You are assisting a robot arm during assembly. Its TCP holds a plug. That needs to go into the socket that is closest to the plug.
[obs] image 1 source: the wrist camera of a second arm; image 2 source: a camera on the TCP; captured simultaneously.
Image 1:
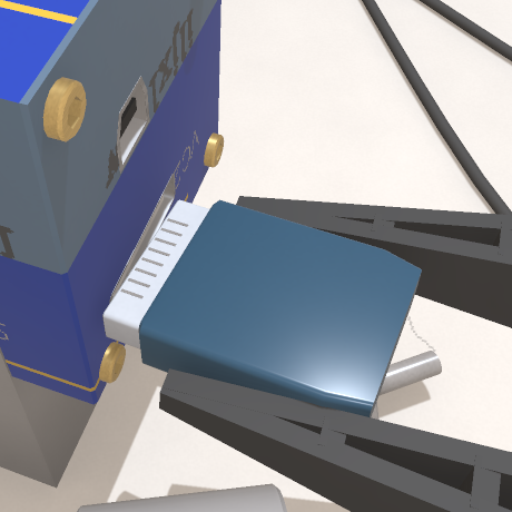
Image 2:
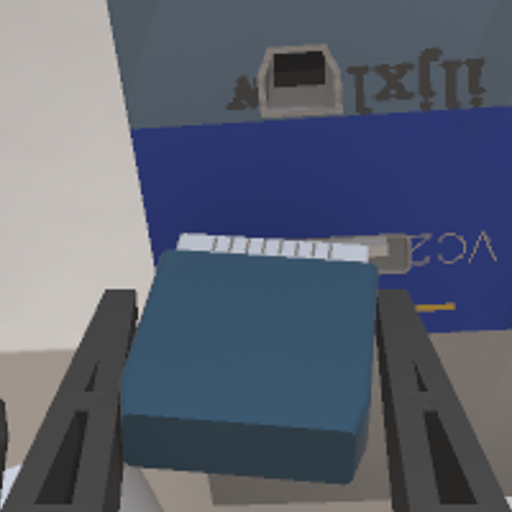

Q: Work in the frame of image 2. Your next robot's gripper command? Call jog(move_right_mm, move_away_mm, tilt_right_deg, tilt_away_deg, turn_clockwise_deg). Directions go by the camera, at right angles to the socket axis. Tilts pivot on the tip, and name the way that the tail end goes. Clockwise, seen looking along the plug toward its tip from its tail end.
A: jog(5.4, 1.8, 4, 3, -5)
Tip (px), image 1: (143, 264)
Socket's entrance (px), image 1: (144, 244)
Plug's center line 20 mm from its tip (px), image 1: (265, 306)
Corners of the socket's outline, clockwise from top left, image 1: (173, 173), (174, 196), (113, 319), (110, 299)
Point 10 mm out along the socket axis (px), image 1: (203, 261)
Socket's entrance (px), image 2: (313, 258)
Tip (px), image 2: (273, 255)
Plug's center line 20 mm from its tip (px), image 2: (257, 344)
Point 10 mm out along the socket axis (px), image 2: (312, 302)
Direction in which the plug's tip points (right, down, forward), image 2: [0.11, -0.58, 0.81]
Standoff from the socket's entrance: 2.1 mm
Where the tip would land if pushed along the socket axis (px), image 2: (274, 246)
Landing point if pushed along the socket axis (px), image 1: (130, 261)
